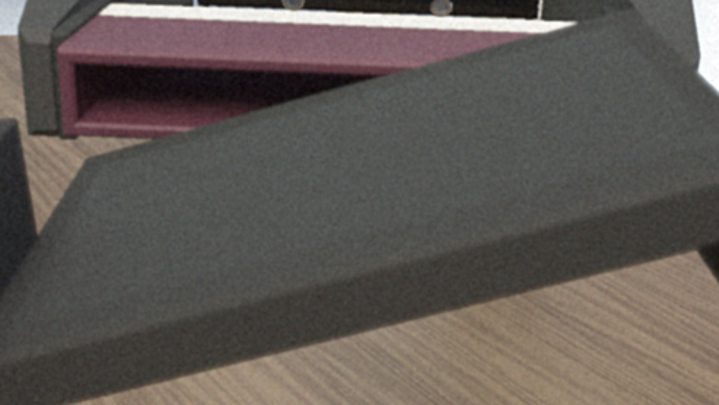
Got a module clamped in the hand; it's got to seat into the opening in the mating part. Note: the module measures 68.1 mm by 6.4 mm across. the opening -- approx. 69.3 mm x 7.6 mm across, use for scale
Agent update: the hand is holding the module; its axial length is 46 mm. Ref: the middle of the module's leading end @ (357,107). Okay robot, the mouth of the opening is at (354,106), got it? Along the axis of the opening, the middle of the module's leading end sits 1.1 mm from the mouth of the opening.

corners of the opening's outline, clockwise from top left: (72,64), (640,88), (632,147), (76,123)
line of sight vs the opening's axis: 18°
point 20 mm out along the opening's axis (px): (348,164)
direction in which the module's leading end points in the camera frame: [0.00, -0.41, 0.91]
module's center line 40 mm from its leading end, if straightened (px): (344,252)
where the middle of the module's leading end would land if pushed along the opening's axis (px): (357,104)
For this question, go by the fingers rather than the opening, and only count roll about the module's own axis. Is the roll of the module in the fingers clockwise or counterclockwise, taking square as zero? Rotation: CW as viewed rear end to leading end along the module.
counterclockwise
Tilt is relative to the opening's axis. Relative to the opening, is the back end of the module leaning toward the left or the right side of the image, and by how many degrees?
Toward the right side, 2 degrees
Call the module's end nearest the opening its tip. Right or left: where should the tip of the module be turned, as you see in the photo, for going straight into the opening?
right
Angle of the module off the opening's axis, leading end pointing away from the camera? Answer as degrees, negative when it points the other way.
-2
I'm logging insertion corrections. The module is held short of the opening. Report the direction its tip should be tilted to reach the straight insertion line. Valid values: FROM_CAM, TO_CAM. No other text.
FROM_CAM
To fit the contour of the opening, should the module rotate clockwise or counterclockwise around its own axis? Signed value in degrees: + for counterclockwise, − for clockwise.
-18
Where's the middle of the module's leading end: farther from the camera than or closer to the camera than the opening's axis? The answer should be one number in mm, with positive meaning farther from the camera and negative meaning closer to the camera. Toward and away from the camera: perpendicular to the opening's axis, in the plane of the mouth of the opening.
-0.2
